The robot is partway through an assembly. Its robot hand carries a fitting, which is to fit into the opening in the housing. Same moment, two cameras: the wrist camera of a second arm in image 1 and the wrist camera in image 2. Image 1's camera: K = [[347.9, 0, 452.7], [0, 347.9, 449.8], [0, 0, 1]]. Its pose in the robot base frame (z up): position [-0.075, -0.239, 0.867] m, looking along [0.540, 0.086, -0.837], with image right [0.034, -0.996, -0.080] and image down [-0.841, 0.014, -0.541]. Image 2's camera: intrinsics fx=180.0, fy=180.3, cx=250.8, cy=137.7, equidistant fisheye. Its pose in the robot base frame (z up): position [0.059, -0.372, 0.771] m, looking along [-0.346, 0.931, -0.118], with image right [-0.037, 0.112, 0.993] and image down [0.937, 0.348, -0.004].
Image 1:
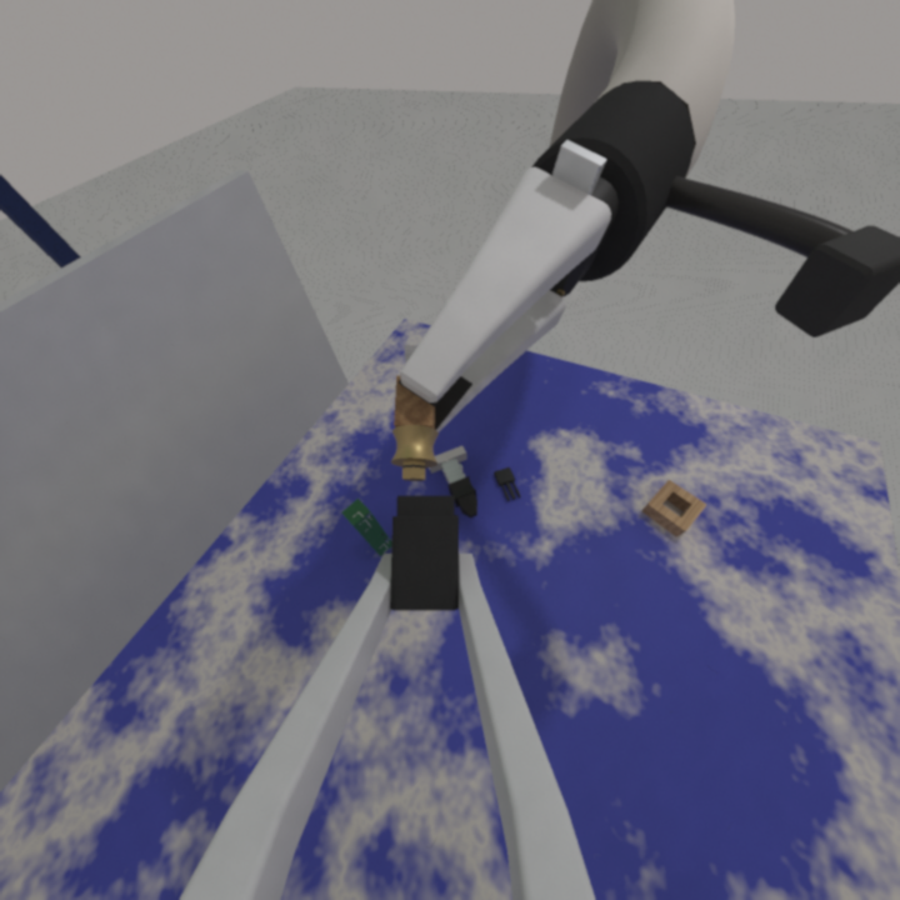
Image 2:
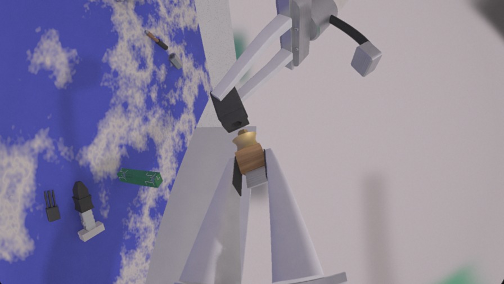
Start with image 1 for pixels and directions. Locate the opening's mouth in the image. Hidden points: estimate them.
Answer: [427, 496]
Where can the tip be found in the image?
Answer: [414, 479]
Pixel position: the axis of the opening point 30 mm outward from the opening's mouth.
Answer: [428, 426]
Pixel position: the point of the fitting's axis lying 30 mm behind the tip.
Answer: [416, 410]
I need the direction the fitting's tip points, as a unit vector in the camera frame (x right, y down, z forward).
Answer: [-0.01, 0.98, -0.21]
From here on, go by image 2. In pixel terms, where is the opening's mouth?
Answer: [236, 124]
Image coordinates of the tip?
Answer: [242, 131]
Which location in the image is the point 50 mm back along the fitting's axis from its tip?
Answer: [258, 179]
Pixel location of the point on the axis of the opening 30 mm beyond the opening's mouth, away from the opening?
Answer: [247, 152]
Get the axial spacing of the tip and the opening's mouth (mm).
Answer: 6.8 mm
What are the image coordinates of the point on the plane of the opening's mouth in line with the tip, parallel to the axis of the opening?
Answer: [240, 125]
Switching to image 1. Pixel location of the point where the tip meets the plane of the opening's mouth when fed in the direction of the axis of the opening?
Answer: [413, 496]
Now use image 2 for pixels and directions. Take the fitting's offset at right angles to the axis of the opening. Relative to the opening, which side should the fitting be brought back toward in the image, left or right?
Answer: Left
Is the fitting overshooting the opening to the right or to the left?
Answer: right
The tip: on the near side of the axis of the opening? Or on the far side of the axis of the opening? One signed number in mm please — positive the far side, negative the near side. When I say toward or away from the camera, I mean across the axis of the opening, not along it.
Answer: 5.4
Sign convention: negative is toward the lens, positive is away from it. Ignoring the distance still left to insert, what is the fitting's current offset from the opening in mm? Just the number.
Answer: 5.4
